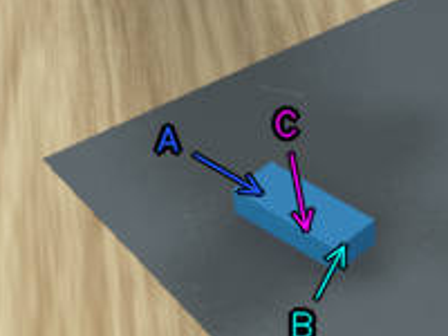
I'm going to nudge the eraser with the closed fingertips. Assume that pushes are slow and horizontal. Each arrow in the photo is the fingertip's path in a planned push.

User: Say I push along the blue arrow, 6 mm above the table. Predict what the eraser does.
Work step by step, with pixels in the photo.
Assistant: The push goes from [195, 155] to [259, 192].
In the photo, it goes mostly right.
The center of mass is at [303, 216].
The push's line passes through the center of mass.
Pushing right, through the center of mass, slides it with almost no turn.
Answer: It slides along with almost no turn.
